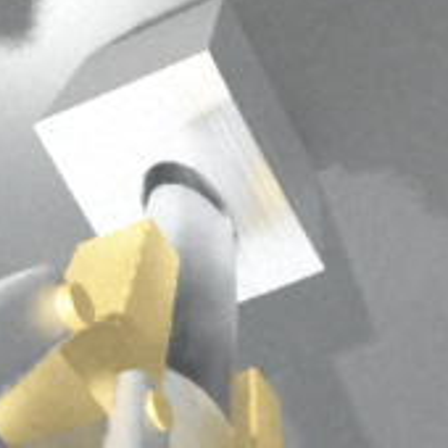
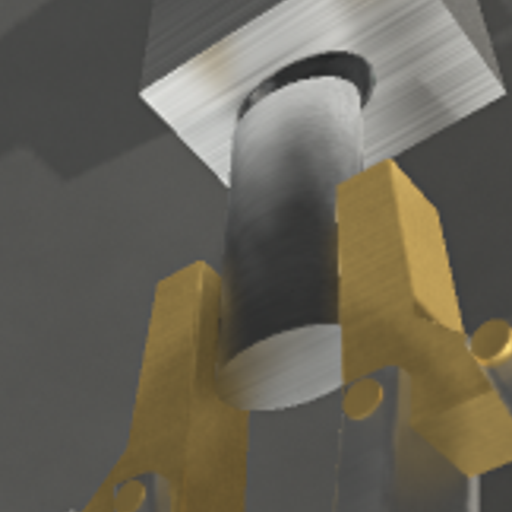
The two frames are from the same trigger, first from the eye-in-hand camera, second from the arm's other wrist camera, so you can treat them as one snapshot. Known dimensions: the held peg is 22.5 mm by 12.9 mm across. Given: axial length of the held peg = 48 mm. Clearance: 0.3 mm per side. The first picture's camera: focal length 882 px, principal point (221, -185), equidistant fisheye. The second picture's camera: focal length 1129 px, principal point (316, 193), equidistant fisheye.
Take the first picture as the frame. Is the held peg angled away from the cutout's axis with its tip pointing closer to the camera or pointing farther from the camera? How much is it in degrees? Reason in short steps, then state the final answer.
If it were straight, the held peg would be seen about 29° from end-on
It's seen about 31° from end-on
Its rear end leans 31 - 29 = 2° farther from the camera, so its tip points closer to the camera
Answer: closer, 2°
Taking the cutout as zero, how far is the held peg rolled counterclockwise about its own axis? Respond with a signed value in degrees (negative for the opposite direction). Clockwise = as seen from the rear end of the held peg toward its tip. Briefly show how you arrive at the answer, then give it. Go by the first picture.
Across its tip, its midline runs from (160, 249) to (225, 221)
Matched to the cutout, that would run from (159, 248) to (226, 222)
So it's rolled about 2° counterclockwise
Answer: 2
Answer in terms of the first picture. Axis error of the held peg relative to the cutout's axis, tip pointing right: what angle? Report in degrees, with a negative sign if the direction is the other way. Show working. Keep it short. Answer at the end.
Tip at (192, 235)
30 mm back along its center line: (181, 339)
If it were straight, that would be at (172, 332)
The difference has a component of 10.9 px right
At about 7.06 px/mm, that's 10.9 / 7.06 = 1.5 mm
Its rear end leans asin(1.5 / 30) = 3° that way, so its tip points left
Answer: -3
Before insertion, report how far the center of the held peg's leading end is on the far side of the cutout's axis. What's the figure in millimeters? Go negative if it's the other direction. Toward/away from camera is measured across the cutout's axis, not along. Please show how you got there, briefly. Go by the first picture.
The first picture: tip at (192, 235), cutout at (188, 218)
The second picture: tip at (295, 121), cutout at (305, 102)
Let g be the gap along the axis, d the offset away from the first picture's camera, and s the offset to the right in the first picture
s ≈ 1.4 mm
In the first picture it looks 2.9 mm out along the axis: 0.48 g + 0.88 d - 0.01 s = 2.9
In the second picture it looks 2.8 mm out along the axis: 0.57 g - 0.08 d + 0.82 s = 2.8
Solving: g = 3.1 mm, d = 1.6 mm
Answer: 1.6
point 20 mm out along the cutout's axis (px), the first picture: (175, 275)
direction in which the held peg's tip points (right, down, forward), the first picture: [0.02, -0.07, 1.00]
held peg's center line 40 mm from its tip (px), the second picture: (292, 318)
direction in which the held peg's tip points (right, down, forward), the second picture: [-0.01, -0.67, 0.74]
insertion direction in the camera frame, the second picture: [-0.04, -0.63, 0.77]
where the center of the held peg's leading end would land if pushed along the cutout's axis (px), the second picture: (294, 109)
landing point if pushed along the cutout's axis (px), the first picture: (194, 227)
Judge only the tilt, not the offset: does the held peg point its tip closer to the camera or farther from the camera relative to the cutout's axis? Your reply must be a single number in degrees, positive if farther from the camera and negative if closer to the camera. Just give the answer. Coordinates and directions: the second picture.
-3
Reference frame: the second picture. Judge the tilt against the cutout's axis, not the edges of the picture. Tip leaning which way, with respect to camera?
Toward the camera.
